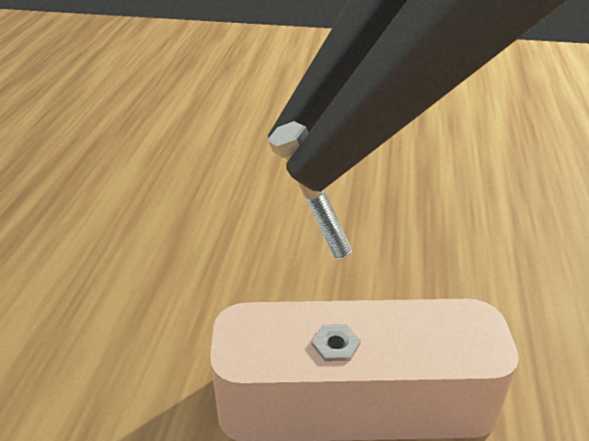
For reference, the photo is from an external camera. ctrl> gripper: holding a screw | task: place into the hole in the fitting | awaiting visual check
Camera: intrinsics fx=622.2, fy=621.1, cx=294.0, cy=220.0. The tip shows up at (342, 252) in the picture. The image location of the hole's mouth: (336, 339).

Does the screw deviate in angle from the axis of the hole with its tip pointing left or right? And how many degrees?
right, 22.0°
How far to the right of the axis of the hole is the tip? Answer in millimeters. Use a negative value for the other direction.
+0.3
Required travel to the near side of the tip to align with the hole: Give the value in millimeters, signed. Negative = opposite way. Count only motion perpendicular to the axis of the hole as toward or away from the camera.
-3.8
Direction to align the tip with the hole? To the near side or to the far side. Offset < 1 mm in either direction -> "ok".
far side
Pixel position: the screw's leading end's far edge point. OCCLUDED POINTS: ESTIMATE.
(342, 246)
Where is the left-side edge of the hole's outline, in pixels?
(327, 339)
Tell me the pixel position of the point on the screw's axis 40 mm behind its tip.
(291, 144)
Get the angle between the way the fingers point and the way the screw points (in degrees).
64.6°
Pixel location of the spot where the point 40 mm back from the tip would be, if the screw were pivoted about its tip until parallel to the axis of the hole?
(349, 136)
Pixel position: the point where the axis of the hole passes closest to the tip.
(341, 244)
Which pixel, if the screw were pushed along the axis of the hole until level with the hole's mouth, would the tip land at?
(336, 348)
